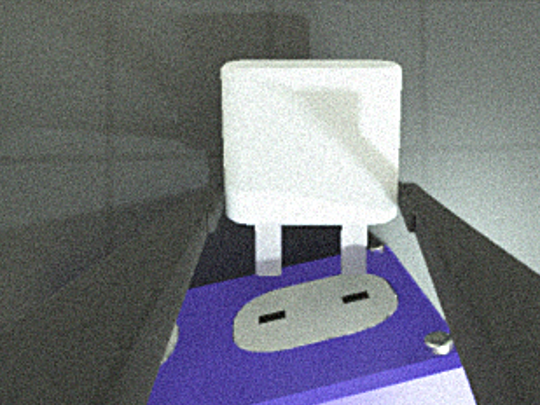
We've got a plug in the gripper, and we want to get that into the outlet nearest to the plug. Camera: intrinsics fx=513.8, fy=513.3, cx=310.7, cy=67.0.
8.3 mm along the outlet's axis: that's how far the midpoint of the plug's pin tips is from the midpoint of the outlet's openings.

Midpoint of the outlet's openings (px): (314, 307)
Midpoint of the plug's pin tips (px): (311, 272)
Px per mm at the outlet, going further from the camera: 1.8
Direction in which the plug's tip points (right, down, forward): [0.00, 0.99, 0.17]
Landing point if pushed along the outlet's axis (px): (317, 303)
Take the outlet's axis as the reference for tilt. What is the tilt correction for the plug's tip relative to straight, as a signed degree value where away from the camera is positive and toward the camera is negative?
-11°
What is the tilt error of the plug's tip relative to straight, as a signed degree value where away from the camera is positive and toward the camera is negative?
+11°
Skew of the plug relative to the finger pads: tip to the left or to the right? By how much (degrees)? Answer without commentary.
0 degrees
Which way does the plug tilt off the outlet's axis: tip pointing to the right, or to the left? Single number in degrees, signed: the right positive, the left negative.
-10
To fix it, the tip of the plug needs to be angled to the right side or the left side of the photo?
It needs to be angled to the right side.
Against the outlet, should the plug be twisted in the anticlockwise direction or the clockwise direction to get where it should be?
anticlockwise
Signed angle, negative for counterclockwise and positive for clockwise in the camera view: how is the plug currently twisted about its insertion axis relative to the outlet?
6°
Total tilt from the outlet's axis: 15 degrees
